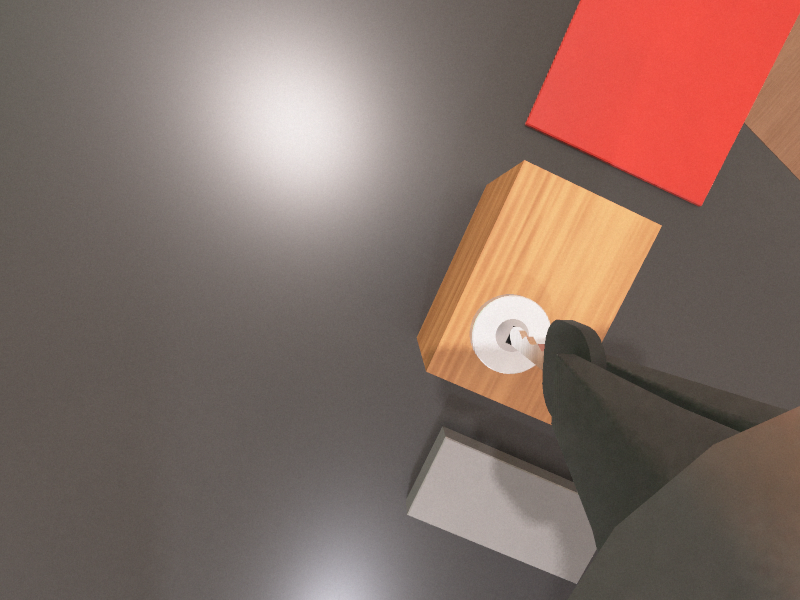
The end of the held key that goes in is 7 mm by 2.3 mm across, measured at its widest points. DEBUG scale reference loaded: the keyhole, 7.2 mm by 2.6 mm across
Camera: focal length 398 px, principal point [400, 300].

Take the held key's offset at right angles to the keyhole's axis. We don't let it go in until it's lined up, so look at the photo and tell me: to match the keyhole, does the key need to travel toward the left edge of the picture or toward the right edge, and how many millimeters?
Toward the right edge, 2 mm
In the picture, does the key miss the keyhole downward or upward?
It misses upward in the picture.
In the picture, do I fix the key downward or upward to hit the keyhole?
Fix it downward in the picture.
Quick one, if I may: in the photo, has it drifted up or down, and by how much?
Up, 2 mm
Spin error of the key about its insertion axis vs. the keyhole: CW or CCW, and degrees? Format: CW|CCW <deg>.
CCW 22
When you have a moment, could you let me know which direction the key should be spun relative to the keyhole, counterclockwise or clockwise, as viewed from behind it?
Clockwise
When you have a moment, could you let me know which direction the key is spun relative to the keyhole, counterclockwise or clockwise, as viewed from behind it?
Counterclockwise
